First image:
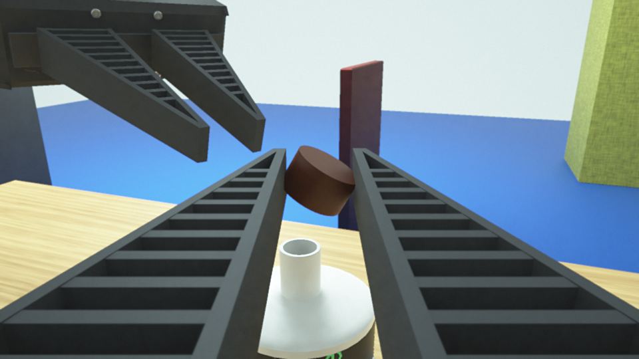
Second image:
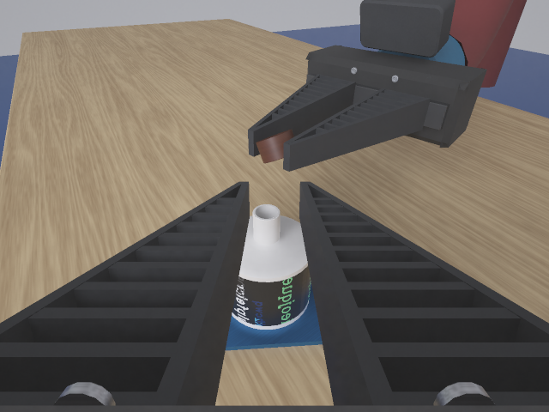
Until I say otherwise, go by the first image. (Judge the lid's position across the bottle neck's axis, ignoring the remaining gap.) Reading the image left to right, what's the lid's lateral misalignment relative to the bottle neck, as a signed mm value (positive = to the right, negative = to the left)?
+3.8 mm
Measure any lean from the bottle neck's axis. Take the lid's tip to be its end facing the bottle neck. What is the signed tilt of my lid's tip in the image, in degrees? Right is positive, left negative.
-29°
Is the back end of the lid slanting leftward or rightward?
It slants rightward.
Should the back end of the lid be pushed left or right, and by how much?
Left, 29°
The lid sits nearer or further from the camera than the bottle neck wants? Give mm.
Nearer, 18.4 mm.
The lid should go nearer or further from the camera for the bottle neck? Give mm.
Further, 18.4 mm.
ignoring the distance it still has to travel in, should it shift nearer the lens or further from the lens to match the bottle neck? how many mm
further from the lens, 18.4 mm
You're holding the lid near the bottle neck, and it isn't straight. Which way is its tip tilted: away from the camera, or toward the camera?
away
